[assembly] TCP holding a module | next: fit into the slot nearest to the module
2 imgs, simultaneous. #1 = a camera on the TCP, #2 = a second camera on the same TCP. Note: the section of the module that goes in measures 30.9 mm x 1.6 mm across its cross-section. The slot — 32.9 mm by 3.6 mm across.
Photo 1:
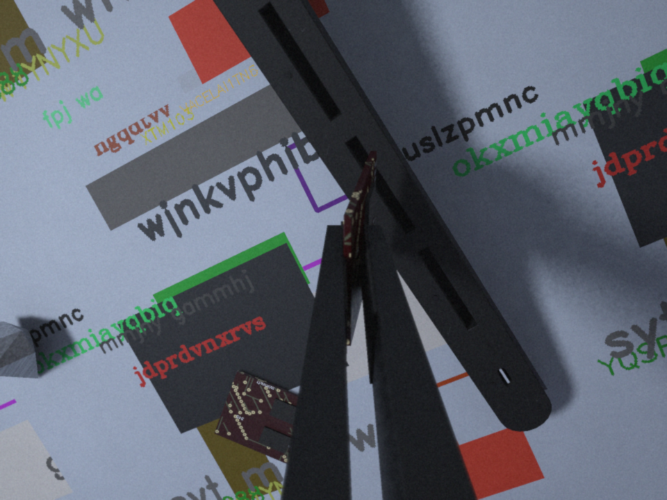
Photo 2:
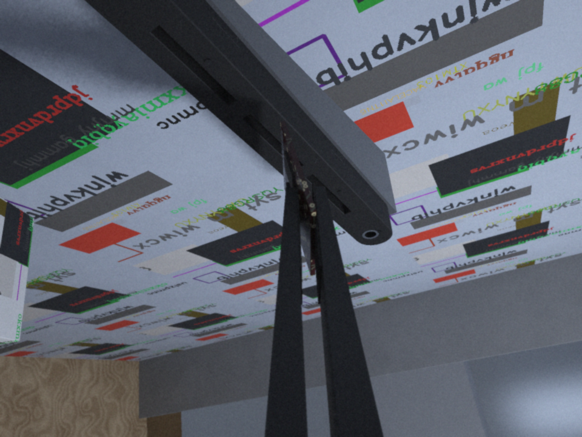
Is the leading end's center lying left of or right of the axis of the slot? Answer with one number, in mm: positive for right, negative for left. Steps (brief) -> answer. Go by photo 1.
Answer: Leading end at (372, 205), slot at (381, 187)
Gap along the axis ≈ 9.4 mm
Pushed straight in, it lands at (369, 196)
Its miss has a component of 14.3 px left
Scale that way ≈ 3.47 px/mm
Offset = 14.3 / 3.47 = 4.1 mm
Final answer: -4.1
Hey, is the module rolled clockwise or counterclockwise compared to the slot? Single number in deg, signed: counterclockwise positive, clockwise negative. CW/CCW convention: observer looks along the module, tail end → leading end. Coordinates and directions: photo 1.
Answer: -34
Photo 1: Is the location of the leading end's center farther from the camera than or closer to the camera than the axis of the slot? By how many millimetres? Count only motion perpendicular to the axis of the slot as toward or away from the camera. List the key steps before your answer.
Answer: Photo 1: leading end at (372, 205), slot at (381, 187)
Photo 2: leading end at (284, 157), slot at (274, 143)
Let g be the gap along the axis, d the offset away from photo 1's camera, and s the offset to the right in photo 1
s ≈ -4.1 mm
In photo 1 it looks 3.7 mm out along the axis: 0.27 g + 0.96 d + 0.05 s = 3.7
In photo 2 it looks 4.7 mm out along the axis: 0.72 g - 0.65 d + 0.25 s = 4.7
Solving: g = 9.3 mm, d = 1.5 mm
Final answer: farther, 1.5 mm
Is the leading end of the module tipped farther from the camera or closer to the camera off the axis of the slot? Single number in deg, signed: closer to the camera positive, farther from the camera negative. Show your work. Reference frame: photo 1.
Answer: Leading end at (372, 205)
30 mm back along its center line: (355, 259)
If it were straight, that would be at (382, 246)
The difference has a component of 5.9 px farther from the camera
At about 4.24 px/mm, that's 5.9 / 4.24 = 1.4 mm
Its tail end leans asin(1.4 / 30) = 3° that way, so its leading end points closer to the camera
Final answer: 3
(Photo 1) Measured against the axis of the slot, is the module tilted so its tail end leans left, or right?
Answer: left
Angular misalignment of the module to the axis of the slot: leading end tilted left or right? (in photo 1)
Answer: right
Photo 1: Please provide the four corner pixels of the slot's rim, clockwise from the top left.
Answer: (345, 143), (356, 135), (415, 228), (405, 234)
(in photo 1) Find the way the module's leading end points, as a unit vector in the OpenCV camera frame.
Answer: [0.19, -0.47, 0.86]
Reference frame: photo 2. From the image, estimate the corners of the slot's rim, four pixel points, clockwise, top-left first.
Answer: (242, 118), (250, 114), (303, 165), (295, 168)
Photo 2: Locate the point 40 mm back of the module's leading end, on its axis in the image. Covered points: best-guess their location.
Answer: (312, 244)
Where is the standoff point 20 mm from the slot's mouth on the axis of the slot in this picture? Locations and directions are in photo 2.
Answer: (275, 185)
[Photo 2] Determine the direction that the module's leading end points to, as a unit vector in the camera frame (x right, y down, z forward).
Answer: [-0.21, -0.73, 0.65]
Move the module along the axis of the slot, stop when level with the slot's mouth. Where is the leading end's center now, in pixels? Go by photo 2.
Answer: (283, 138)
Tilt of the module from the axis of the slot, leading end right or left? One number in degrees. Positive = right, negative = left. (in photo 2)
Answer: -11
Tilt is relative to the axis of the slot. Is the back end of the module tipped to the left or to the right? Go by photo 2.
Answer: right
